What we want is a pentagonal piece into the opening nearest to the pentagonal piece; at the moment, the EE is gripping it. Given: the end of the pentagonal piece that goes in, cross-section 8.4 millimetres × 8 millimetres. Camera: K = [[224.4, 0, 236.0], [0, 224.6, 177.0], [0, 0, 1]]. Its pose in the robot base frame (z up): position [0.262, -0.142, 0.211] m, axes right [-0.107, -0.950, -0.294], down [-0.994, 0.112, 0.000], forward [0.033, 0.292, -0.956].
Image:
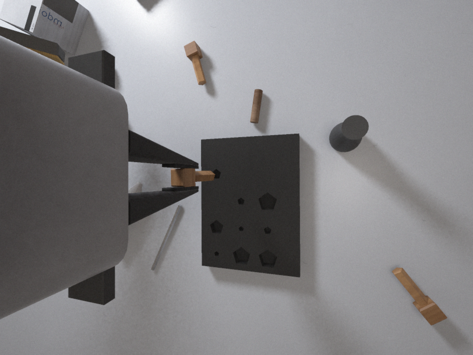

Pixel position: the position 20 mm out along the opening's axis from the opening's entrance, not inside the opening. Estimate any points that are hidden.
[207, 173]
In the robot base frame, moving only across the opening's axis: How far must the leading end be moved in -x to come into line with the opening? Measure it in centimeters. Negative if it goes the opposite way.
-0.28
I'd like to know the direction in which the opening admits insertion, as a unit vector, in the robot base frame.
[0.00, 0.00, -1.00]
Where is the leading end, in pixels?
[211, 176]
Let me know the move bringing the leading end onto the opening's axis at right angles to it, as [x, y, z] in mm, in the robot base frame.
[2.8, 6.9, 0.0]
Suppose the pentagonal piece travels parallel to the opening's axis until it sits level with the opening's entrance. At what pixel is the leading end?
[223, 176]
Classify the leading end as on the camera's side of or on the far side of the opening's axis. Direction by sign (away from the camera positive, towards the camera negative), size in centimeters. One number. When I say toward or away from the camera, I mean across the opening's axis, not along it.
-0.72
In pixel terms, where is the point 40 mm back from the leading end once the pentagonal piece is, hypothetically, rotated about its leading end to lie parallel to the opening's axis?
[186, 175]
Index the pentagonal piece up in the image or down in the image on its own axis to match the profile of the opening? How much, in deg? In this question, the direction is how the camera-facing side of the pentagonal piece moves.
Unclear from this view: probably between 14 deg up and 15 deg down. I'd look again from closer, or from another side.
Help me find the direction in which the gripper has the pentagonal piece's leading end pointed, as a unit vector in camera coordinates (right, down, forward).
[0.46, -0.03, 0.89]
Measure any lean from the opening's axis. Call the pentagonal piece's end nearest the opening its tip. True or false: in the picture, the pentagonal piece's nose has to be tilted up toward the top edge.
False
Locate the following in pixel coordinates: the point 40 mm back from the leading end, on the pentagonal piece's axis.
[177, 177]
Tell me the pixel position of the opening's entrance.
[216, 174]
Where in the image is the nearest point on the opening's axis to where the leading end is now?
[203, 173]
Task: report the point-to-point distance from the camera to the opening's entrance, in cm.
21.8 cm
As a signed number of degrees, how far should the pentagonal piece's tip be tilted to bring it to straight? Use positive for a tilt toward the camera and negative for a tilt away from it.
-10°
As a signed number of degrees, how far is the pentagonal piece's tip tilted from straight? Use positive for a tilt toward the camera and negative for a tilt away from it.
+10°
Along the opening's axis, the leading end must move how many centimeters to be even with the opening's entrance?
Hard to tell from this far: probably 1.00 to 3.30 cm. A closer look would help.
